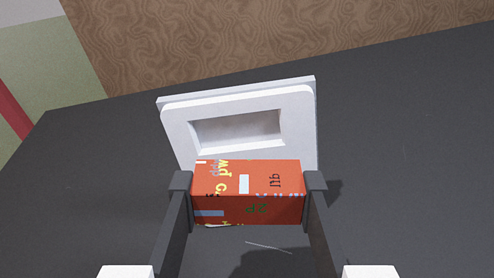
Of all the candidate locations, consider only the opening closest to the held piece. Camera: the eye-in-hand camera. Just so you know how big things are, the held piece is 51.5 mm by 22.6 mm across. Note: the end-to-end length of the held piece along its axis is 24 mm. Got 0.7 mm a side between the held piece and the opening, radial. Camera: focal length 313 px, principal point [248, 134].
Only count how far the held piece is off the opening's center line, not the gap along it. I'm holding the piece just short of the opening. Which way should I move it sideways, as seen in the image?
Left.
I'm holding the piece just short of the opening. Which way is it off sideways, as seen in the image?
Right.
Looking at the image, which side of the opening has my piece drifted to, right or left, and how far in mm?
Right, 6.8 mm
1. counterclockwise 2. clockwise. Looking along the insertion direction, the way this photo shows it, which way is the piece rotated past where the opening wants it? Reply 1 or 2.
2
